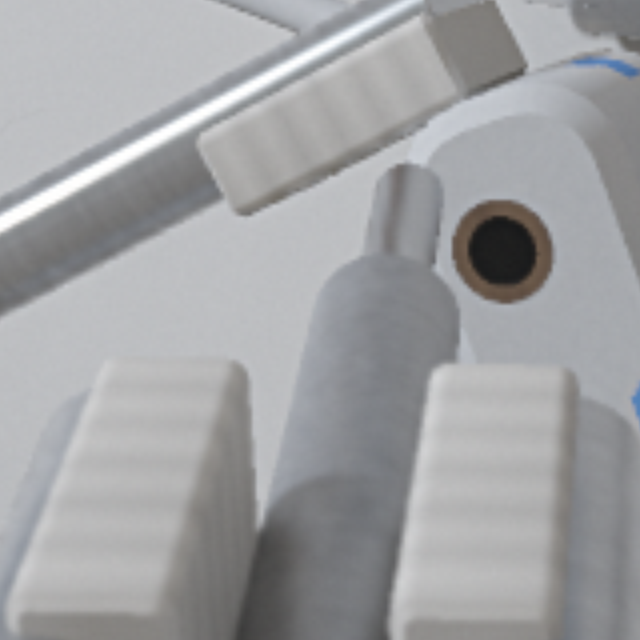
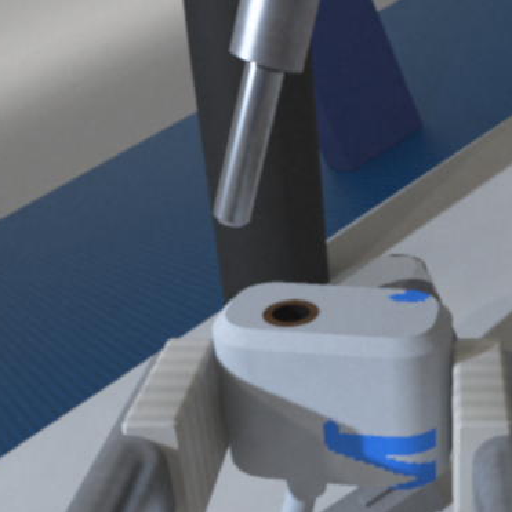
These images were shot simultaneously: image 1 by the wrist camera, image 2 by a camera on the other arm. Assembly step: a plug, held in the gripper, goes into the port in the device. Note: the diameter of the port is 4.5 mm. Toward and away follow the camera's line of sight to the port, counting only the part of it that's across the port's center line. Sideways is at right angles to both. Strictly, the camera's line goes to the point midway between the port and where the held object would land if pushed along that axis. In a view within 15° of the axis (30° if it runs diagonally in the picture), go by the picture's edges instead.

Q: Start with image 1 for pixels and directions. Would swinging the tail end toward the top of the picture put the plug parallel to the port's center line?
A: Yes
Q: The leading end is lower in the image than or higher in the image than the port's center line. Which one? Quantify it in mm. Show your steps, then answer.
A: Leading end at (410, 191), port at (502, 251)
Gap along the axis ≈ 11.1 mm
Pushed straight in, it lands at (468, 161)
Its miss has a component of 94.9 px toward the top of the picture
Scale that way ≈ 16.24 px/mm
Offset = 94.9 / 16.24 = 5.8 mm
Answer: 5.8 mm higher
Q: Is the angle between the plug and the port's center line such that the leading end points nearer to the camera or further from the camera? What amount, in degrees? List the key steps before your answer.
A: Leading end at (410, 191)
30 mm back along its center line: (368, 427)
If it were straight, that would be at (203, 297)
The difference has a component of 60.2 px nearer to the camera
At about 19.48 px/mm, that's 60.2 / 19.48 = 3.1 mm
Its tail end leans asin(3.1 / 30) = 6° that way, so its leading end points further from the camera
Answer: 6 degrees further
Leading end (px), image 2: (230, 222)
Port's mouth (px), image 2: (290, 313)
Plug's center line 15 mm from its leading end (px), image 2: (260, 89)
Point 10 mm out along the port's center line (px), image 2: (283, 233)
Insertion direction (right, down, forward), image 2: [0.00, 0.87, 0.50]
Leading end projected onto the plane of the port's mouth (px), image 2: (241, 310)
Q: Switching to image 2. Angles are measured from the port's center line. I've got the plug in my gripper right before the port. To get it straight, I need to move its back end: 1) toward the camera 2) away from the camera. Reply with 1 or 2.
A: 1
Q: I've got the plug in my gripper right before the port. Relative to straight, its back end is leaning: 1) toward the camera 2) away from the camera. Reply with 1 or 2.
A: 2
